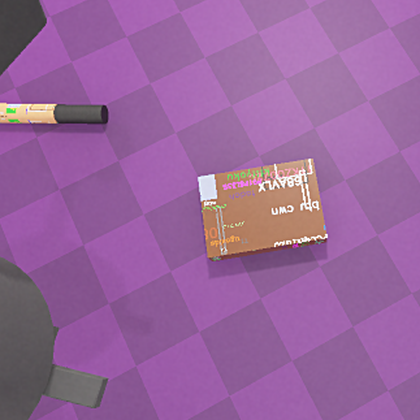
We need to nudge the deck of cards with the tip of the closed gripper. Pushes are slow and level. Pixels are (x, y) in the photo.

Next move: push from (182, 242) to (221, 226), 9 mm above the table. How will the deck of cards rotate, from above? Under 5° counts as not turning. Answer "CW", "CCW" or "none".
none
